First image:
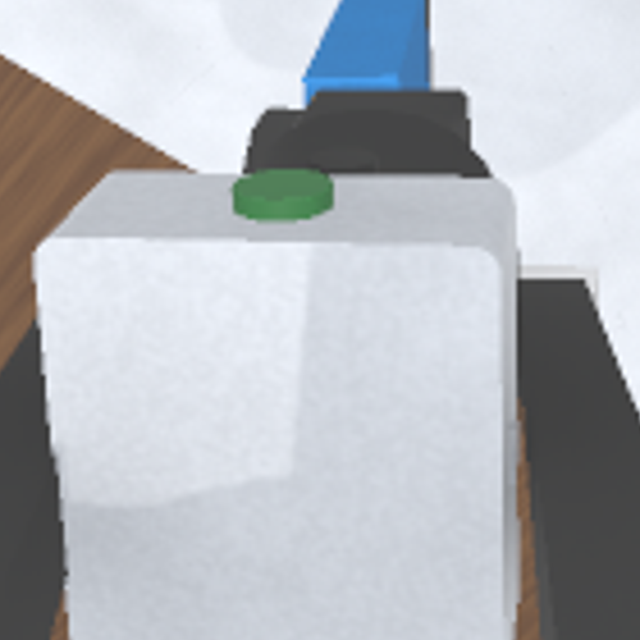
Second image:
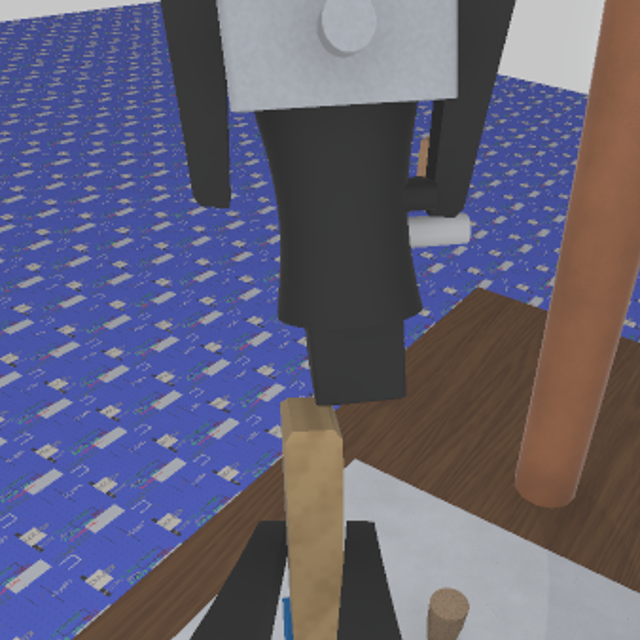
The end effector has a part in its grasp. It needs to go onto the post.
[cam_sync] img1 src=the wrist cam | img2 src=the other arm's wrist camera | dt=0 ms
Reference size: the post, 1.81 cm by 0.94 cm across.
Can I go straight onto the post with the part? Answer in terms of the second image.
No. Tilt the part's back end 4° right, pivoting on its leading end. Shift the part 8.0 mm left and 10.9 mm closer to the camera. Then push it straight on.

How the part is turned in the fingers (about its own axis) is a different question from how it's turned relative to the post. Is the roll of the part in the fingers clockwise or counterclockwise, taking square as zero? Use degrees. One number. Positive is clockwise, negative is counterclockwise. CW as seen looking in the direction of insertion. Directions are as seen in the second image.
0
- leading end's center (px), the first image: (394,204)
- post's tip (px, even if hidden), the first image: (313,289)
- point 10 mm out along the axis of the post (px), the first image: (301,327)
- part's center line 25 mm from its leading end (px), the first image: (354,298)
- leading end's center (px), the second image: (354,379)
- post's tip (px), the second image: (309,413)
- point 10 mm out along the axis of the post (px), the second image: (307,357)
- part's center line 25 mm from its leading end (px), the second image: (344,240)
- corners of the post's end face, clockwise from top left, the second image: (287,398), (324,396), (333,429), (292,432)
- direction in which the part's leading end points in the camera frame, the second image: [0.06, 0.90, 0.44]
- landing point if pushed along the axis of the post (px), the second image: (354,390)
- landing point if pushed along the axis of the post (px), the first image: (395,196)

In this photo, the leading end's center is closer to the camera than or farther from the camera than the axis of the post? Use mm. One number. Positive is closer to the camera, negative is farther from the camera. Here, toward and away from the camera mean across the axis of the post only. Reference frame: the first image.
12.3

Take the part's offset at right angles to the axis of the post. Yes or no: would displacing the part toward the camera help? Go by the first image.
No
